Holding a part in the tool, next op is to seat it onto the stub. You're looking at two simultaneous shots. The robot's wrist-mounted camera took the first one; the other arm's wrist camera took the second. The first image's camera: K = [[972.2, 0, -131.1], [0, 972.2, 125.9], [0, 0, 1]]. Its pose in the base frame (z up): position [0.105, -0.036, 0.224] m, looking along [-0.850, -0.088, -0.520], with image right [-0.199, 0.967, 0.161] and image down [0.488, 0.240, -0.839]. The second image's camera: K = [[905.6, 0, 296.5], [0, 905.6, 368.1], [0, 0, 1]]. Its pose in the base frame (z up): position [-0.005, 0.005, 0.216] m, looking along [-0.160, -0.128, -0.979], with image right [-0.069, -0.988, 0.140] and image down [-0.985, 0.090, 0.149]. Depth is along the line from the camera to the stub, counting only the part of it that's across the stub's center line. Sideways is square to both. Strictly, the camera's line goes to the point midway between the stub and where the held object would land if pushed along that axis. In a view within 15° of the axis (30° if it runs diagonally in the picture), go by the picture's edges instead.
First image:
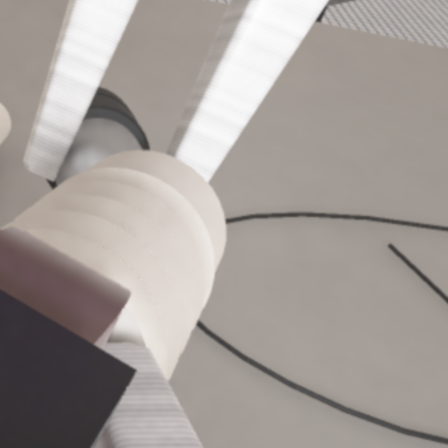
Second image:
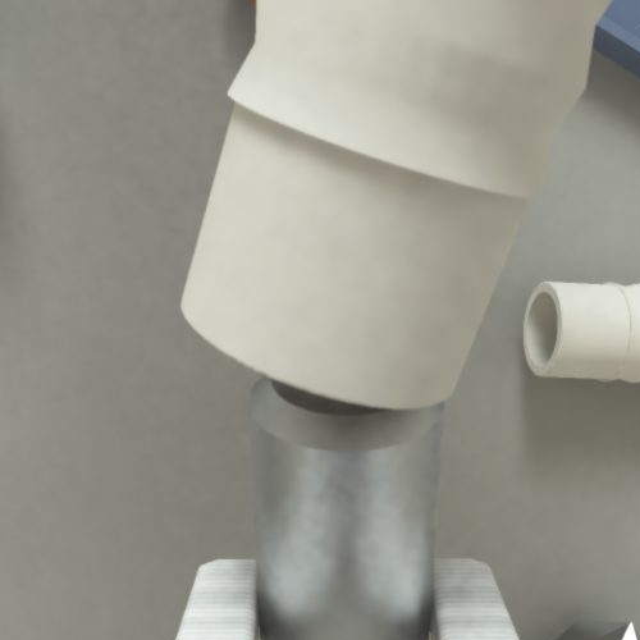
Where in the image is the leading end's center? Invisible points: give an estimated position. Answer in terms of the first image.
(143, 226)

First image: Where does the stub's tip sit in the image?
(121, 221)

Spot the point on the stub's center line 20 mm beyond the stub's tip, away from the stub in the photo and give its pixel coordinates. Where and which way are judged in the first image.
(139, 265)

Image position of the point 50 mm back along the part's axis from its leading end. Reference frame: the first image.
(37, 353)

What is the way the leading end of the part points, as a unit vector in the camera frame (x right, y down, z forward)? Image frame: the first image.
[0.46, -0.16, 0.87]

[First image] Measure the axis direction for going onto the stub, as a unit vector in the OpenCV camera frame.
[0.14, -0.19, 0.97]

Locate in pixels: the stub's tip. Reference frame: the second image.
(345, 377)

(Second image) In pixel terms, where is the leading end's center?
(318, 342)

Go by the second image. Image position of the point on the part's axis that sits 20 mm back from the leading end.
(402, 91)

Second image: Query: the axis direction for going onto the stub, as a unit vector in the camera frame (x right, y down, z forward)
[0.02, 0.88, 0.47]

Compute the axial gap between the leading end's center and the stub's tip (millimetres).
4.0 mm

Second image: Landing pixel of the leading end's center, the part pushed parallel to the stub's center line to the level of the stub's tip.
(318, 385)

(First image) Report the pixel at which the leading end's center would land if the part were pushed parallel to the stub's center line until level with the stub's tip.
(140, 218)

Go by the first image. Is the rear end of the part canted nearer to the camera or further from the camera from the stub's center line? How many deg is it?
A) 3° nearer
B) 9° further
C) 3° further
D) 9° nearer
D

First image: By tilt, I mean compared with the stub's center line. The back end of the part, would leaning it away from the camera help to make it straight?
Yes

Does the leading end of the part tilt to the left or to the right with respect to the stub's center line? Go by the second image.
left

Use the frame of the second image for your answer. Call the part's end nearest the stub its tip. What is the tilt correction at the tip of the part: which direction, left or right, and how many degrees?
Right, 18°
